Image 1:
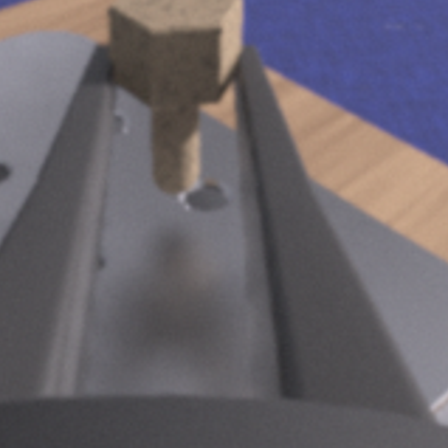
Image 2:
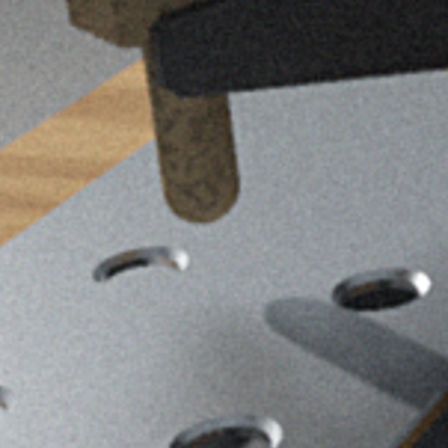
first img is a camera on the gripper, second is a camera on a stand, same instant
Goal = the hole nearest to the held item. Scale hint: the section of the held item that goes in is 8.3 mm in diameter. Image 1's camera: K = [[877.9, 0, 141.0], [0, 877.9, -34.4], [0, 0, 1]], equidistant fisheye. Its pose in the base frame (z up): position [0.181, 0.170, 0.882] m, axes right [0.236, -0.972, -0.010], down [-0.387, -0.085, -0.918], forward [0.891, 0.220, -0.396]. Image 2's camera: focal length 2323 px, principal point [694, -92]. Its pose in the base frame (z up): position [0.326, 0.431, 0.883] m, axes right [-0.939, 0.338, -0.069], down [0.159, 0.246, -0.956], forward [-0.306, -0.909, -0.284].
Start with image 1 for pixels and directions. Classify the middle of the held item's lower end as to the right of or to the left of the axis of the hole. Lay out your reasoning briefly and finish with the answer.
Lower end at [174, 190], hole at [205, 194]
Gap along the axis ≈ 5.8 mm
Pushed straight in, it lands at [174, 214]
Its miss has a component of 30.8 px to the left
Scale that way ≈ 5.37 px/mm
Offset = 30.8 / 5.37 = 5.7 mm
Final answer: left
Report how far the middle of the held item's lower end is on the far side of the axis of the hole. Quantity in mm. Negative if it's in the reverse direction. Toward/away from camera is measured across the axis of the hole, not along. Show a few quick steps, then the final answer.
Image 1: lower end at [174, 190], hole at [205, 194]
Image 2: lower end at [206, 220], hole at [140, 266]
Let g be the gap along the axis, d the offset away from image 1's camera, and s the offset to the right in image 1
s ≈ -5.7 mm
In image 1 it looks 0.5 mm out along the axis: 0.79 g + 0.62 d + 0.01 s = 0.5
In image 2 it looks 7.5 mm across the axis (right is positive): -0.97 d - 0.23 s = 7.5
Solving: g = 5.7 mm, d = -6.4 mm
Final answer: -6.4
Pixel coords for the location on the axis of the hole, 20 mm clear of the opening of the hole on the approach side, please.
[209, 105]
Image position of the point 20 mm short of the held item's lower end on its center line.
[175, 96]
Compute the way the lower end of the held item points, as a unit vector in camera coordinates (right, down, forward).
[0.01, 0.92, 0.39]
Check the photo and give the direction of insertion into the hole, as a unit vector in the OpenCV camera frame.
[0.01, 0.92, 0.40]
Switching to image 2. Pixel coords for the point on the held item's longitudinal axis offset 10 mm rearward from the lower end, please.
[193, 134]
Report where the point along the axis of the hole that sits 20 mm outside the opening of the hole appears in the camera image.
[114, 95]
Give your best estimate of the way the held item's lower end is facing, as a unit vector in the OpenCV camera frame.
[0.07, 0.95, 0.29]
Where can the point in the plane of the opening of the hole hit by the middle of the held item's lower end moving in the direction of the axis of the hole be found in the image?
[213, 269]
